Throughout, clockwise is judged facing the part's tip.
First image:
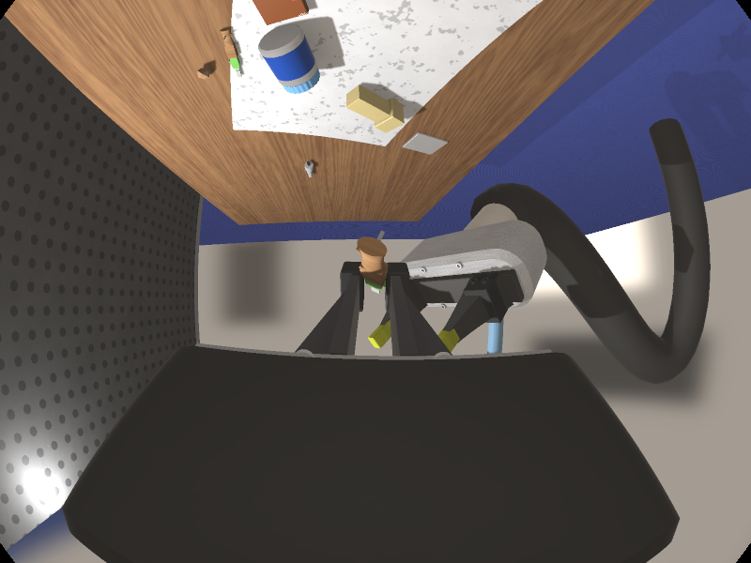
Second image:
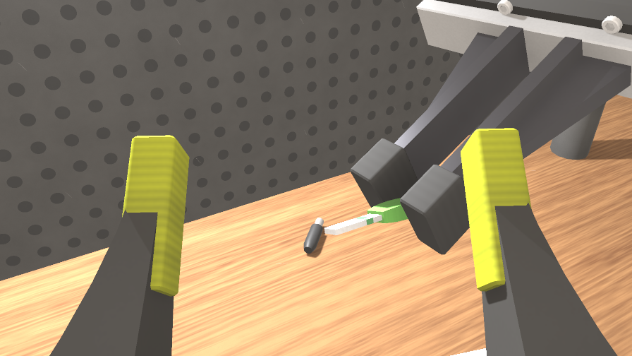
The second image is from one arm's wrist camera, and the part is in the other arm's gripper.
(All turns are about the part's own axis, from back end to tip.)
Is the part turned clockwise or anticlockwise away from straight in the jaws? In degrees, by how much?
23° anticlockwise
